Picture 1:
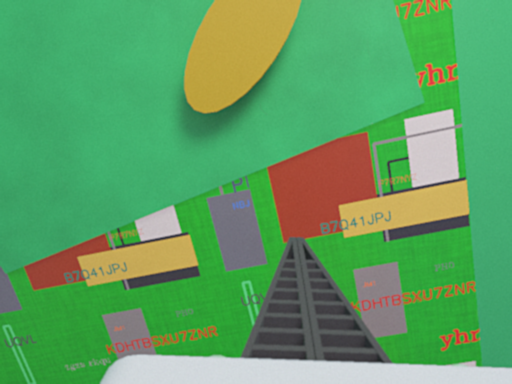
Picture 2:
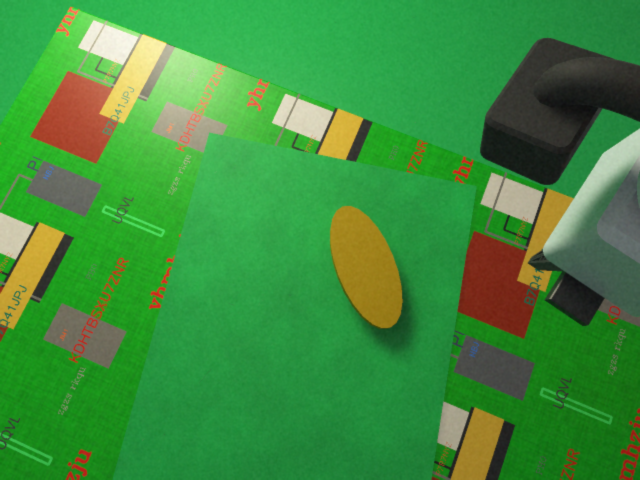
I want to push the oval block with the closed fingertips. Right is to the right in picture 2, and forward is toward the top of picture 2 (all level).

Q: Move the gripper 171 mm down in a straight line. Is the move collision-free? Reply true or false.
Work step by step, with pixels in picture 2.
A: Path of the gripper's tip: (534, 263) to (459, 291)
Height above the table: 193 mm to 22 mm
Nothing is in the way.
Answer: true
